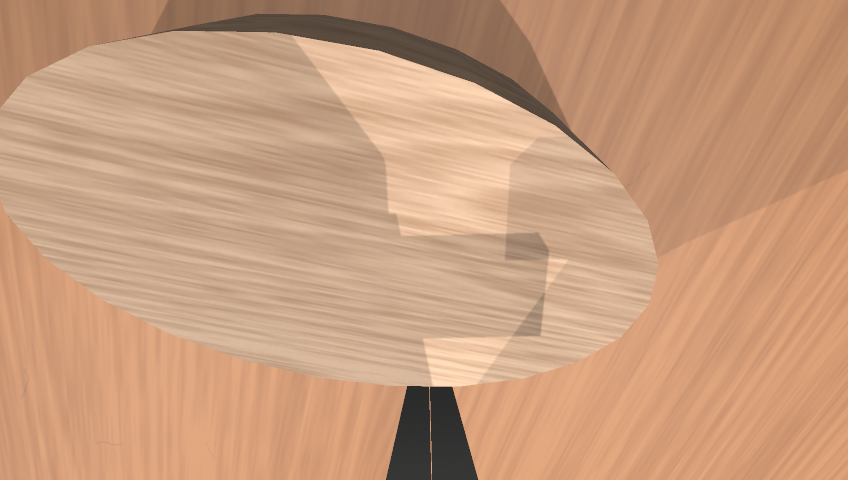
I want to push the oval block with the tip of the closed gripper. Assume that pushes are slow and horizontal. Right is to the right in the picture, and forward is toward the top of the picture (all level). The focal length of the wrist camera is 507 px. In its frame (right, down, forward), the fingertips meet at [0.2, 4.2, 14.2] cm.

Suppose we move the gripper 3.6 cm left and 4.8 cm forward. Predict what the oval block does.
It slides, and turns clockwise by about 20° (seen from above).
